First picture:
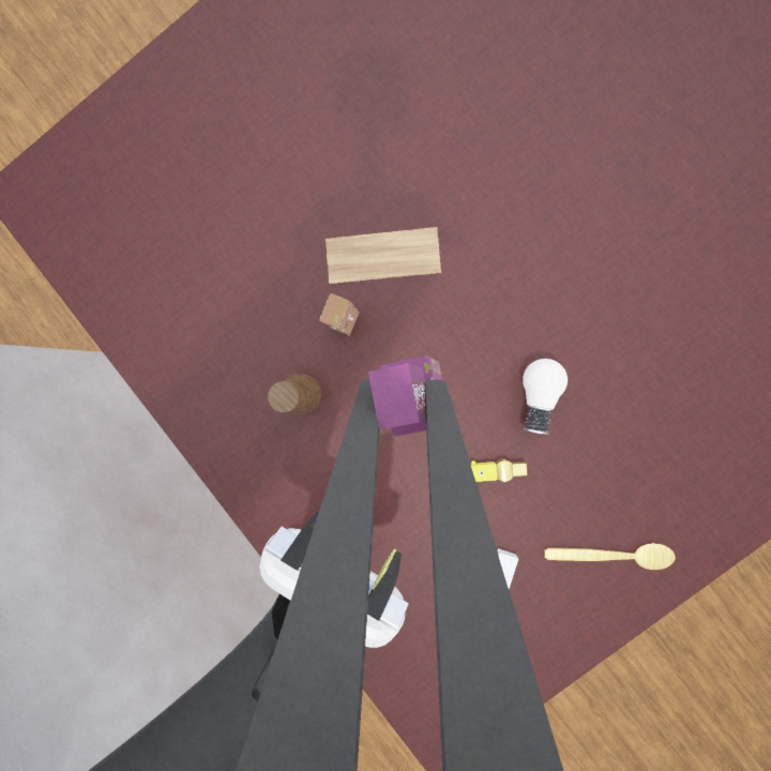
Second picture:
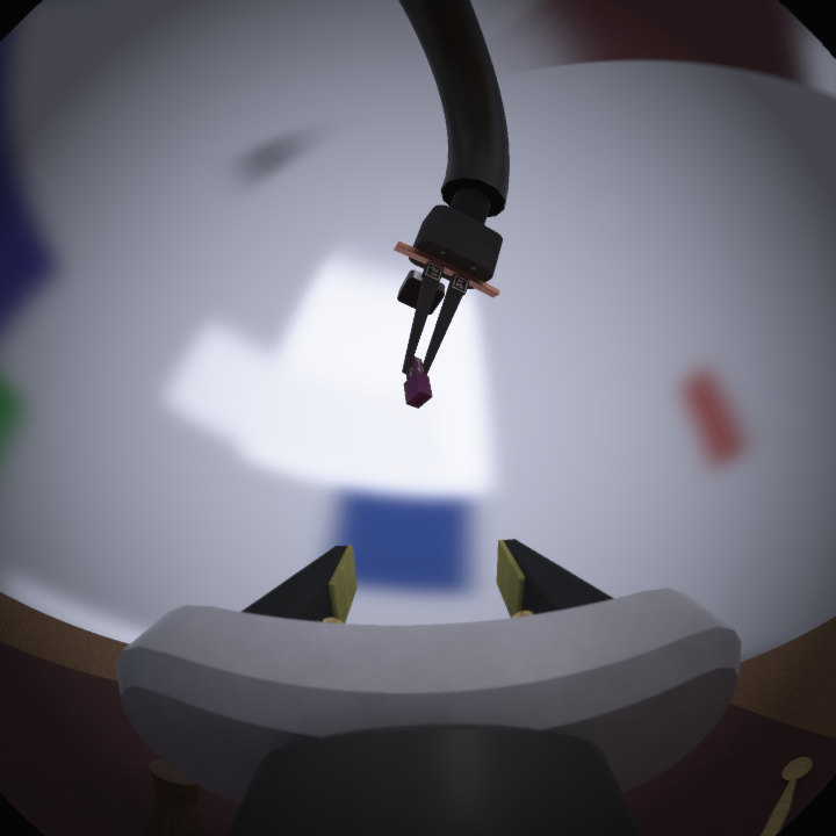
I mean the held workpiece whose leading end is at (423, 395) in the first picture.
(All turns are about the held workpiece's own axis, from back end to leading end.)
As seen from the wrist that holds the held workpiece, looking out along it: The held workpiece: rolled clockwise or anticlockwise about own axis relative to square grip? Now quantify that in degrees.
anticlockwise, 12°
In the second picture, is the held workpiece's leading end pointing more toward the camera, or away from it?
toward
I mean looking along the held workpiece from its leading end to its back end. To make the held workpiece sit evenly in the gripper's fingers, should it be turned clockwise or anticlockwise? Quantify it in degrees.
anticlockwise, 12°
